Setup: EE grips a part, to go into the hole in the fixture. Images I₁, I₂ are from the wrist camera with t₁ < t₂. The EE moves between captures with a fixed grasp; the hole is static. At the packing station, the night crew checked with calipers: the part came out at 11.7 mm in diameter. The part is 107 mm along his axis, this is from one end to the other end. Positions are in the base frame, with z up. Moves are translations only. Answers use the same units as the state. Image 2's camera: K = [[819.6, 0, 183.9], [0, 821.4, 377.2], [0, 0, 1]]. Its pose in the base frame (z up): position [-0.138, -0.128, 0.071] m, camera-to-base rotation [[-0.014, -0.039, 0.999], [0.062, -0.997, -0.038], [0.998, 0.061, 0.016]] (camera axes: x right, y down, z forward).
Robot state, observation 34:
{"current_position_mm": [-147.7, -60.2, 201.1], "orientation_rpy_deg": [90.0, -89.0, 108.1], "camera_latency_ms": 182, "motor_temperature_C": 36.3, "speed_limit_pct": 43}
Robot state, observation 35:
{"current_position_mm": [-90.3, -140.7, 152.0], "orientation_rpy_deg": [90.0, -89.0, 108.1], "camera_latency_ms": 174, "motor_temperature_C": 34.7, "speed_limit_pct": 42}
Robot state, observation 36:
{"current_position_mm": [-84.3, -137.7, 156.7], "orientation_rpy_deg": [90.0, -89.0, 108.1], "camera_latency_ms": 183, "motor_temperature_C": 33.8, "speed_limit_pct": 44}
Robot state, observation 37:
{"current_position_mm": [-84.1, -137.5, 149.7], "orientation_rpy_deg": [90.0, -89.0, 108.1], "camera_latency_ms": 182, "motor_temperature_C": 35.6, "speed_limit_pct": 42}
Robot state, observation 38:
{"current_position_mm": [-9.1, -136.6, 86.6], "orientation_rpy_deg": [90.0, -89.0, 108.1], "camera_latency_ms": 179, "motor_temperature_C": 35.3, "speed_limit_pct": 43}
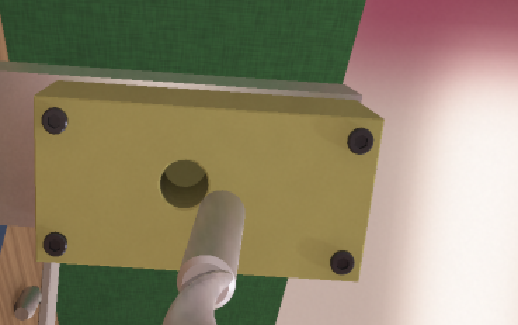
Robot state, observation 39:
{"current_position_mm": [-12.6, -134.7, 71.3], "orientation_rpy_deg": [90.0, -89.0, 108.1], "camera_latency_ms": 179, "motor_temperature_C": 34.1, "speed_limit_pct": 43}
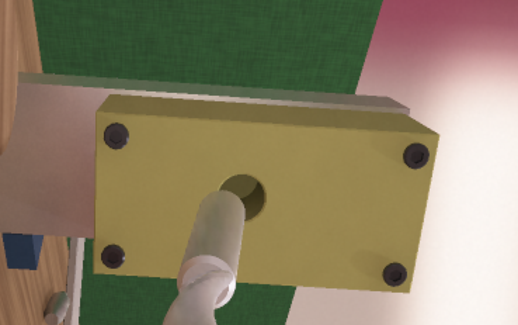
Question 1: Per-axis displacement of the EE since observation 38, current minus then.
[-3.5, 1.9, -15.3]
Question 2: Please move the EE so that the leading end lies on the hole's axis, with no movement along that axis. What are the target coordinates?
[-12.7, -134.4, 76.8]
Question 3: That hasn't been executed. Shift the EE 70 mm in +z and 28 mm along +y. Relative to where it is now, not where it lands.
[0.0, 28.0, 70.0]
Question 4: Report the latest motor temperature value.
34.1 C
